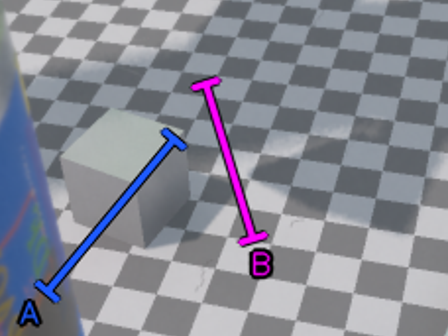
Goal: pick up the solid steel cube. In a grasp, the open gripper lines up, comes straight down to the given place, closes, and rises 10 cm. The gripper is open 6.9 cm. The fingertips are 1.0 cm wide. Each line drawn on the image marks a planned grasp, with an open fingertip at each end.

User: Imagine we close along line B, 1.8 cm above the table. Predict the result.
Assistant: The fingers miss it, and close on air.
